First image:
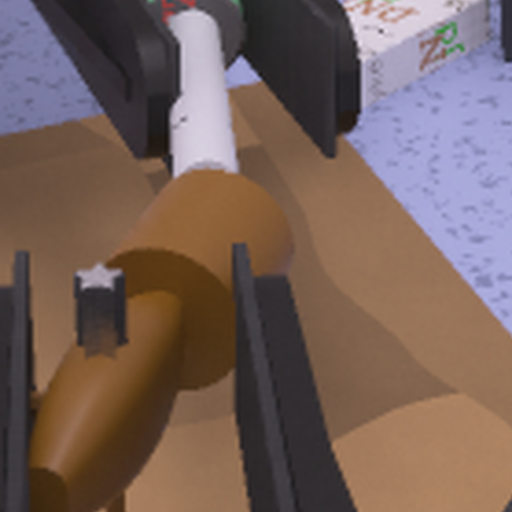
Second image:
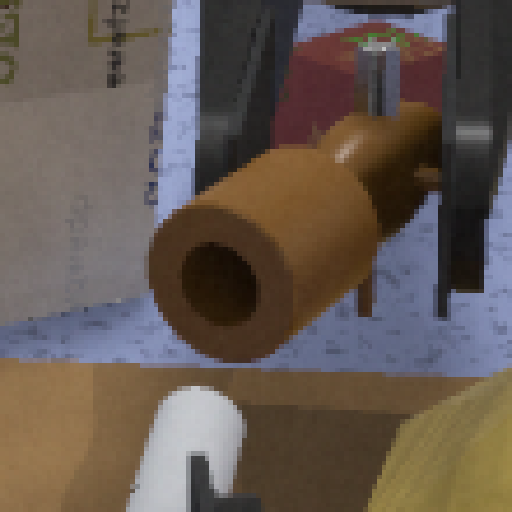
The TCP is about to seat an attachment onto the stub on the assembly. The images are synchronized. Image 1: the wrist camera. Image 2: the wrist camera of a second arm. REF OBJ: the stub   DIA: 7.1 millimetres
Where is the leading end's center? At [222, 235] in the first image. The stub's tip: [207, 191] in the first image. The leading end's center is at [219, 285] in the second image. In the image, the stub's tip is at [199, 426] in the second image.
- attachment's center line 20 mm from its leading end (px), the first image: [150, 343]
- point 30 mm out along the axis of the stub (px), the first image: [221, 333]
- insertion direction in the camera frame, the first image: [0.02, -0.32, 0.95]
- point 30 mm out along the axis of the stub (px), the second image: [245, 261]
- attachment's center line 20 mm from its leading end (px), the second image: [324, 209]
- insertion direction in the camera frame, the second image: [-0.22, 0.39, -0.89]
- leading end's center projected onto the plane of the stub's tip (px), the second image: [189, 384]
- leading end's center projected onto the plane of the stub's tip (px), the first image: [214, 159]
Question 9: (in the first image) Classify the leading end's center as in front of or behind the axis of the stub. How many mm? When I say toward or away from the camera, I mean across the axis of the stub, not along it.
4 mm in front
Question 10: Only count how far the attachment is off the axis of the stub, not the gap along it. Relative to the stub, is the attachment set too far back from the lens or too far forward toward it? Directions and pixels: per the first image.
Too far forward toward the lens, 4 mm.
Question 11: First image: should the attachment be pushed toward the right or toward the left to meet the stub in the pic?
toward the left
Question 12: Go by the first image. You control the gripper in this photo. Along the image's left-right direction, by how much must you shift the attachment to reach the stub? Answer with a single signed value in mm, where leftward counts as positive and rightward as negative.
+1 mm
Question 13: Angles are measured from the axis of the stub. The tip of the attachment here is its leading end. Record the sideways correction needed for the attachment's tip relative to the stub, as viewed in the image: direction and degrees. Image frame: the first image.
Left, 22°
